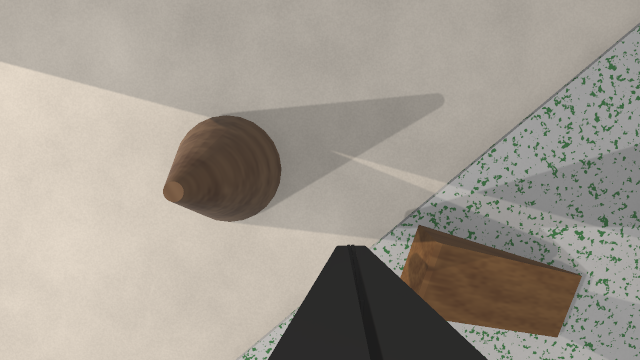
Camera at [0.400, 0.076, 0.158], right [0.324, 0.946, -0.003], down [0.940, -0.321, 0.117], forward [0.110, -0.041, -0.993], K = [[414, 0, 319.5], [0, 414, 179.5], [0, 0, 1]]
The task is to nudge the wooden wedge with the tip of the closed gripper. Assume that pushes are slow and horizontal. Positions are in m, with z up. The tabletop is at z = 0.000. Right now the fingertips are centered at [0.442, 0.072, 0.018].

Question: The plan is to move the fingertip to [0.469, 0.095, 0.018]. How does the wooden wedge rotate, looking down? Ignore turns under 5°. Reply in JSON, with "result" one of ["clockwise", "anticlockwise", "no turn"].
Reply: {"result": "anticlockwise"}

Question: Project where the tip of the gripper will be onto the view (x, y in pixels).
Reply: [435, 299]
